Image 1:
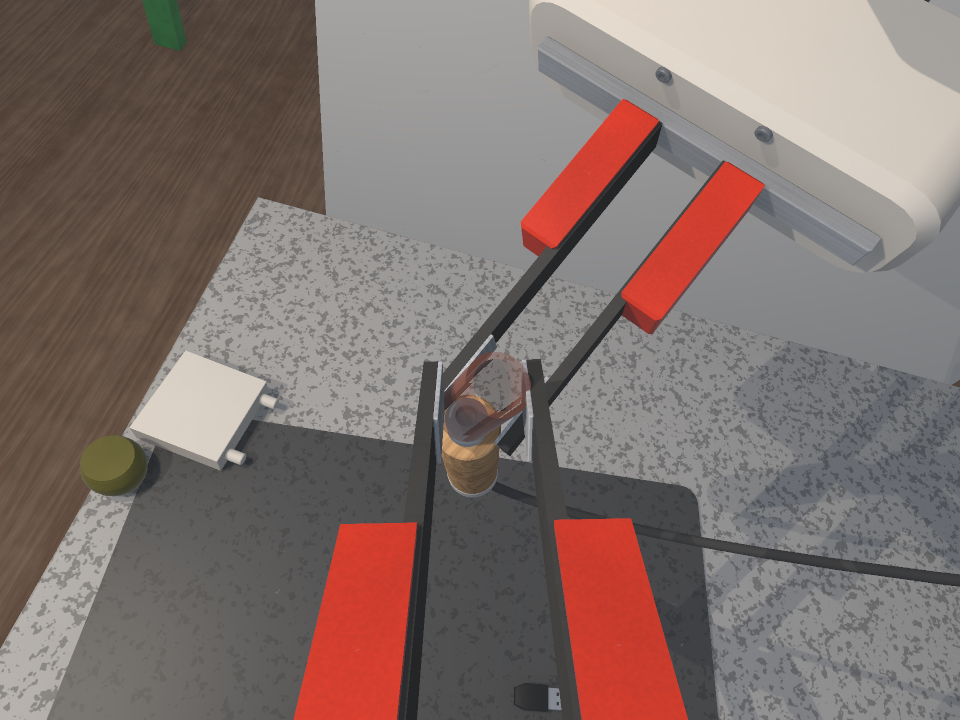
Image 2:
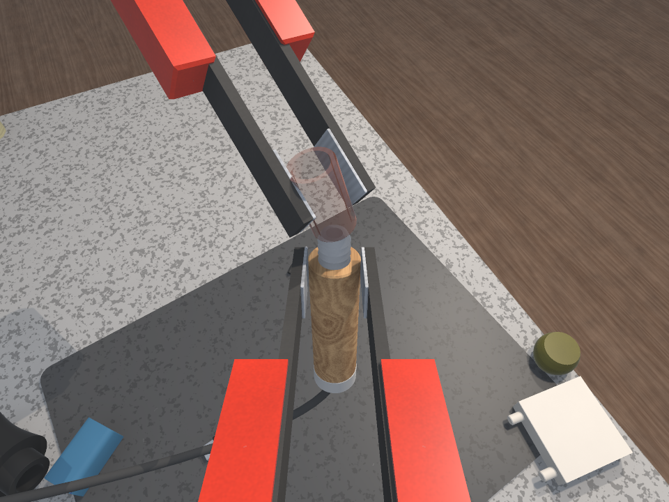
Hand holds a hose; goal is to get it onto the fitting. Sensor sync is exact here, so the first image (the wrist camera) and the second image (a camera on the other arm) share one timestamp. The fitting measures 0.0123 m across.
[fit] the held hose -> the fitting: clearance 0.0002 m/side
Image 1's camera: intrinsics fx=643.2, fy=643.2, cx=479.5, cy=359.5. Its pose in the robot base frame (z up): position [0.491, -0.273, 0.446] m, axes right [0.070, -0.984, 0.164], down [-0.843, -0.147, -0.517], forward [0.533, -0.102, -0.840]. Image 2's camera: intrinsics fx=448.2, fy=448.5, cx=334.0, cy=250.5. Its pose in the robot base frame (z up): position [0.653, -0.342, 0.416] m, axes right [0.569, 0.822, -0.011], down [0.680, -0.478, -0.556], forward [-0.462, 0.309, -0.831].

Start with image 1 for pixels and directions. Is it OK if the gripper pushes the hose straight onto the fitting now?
No. Tilt the hose's tail end 17 deg left and 4 deg to the far side, pivoting on its leading end. Then push it straight on.
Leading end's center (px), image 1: [465, 412]
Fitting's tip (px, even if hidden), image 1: [466, 415]
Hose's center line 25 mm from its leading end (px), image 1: [494, 388]
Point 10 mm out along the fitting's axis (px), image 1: [465, 405]
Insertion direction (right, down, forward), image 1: [0.01, 0.34, 0.94]
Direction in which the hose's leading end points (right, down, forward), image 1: [-0.29, 0.31, 0.91]
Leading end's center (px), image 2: [334, 224]
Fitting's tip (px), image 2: [334, 232]
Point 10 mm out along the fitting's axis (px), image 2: [334, 210]
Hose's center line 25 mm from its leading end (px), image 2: [313, 172]
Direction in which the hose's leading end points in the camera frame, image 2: [0.25, 0.60, 0.76]
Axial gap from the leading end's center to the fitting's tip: 3.6 mm
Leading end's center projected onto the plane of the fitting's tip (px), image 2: [334, 232]
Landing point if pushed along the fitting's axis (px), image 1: [465, 416]
